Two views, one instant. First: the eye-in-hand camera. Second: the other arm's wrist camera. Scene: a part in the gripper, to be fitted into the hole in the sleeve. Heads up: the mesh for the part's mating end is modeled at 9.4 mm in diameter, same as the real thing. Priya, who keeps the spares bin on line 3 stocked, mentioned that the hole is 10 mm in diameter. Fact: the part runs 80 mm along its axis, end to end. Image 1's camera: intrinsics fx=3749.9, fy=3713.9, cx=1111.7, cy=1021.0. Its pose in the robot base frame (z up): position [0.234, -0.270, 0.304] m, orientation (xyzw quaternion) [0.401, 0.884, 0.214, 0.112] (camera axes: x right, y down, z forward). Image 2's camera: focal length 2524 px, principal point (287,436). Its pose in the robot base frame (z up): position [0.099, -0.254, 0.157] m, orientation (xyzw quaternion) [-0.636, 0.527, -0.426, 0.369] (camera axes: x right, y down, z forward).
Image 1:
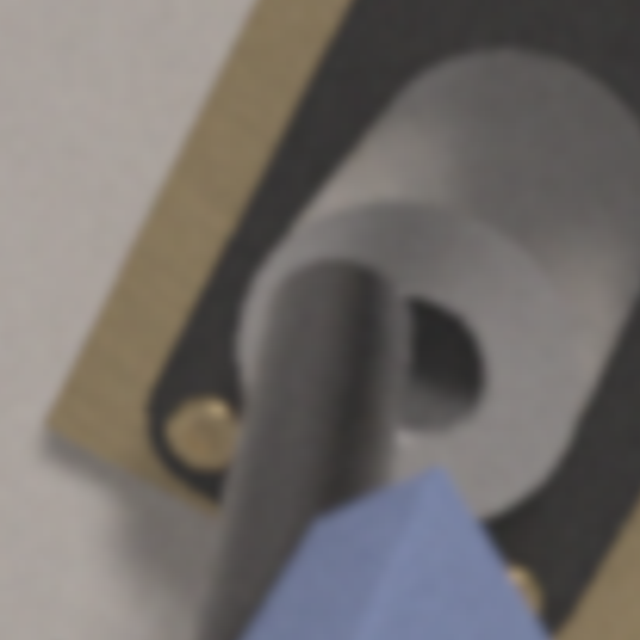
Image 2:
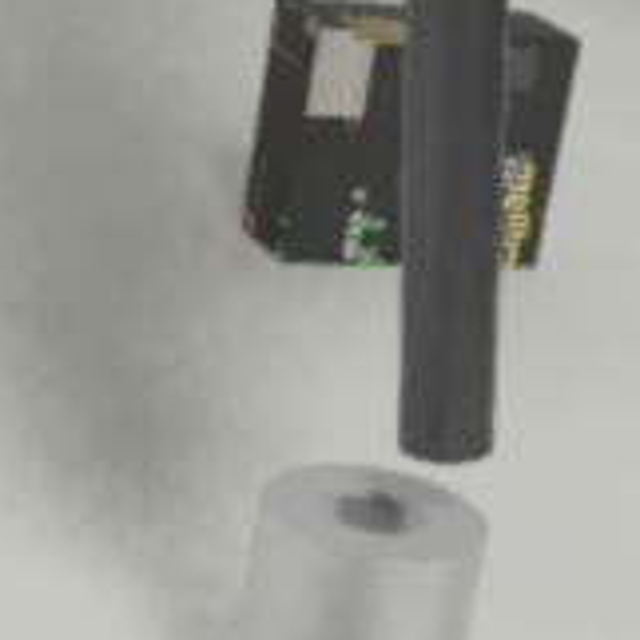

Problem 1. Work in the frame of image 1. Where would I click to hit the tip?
(338,326)
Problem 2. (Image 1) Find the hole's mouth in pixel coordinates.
(410,367)
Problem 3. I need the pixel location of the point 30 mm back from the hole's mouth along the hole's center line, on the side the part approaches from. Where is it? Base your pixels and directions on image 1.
(315,520)
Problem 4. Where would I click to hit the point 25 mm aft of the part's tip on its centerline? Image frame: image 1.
(310,483)
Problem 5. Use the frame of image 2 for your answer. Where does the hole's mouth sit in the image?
(375,510)
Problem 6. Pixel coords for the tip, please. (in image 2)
(445,445)
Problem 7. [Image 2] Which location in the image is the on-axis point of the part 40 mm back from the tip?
(456,37)
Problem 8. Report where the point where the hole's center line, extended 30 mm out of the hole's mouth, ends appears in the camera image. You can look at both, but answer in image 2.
(427,222)
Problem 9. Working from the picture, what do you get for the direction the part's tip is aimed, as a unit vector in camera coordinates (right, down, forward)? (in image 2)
[0.00, 0.92, 0.39]
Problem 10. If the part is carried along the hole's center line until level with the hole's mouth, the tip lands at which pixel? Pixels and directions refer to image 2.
(429,531)
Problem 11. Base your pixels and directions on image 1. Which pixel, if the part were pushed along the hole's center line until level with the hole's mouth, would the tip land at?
(367,285)
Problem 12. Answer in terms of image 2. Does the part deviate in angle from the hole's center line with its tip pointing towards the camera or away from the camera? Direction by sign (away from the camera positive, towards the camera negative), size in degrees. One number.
2
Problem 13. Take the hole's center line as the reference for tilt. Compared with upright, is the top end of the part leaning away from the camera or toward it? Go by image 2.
toward
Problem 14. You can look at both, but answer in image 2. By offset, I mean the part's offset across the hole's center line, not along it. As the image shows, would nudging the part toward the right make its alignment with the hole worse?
Yes
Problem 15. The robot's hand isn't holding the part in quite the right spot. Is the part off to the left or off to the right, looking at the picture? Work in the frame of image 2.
It's off to the right.
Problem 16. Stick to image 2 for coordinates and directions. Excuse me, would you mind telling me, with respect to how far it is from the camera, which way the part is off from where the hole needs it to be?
Too near the camera
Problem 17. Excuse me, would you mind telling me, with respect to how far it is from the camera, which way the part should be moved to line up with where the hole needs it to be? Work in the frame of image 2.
Farther from the camera
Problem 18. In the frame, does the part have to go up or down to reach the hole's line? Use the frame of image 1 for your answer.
It has to go down in the frame.
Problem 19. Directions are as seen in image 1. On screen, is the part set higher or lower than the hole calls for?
higher
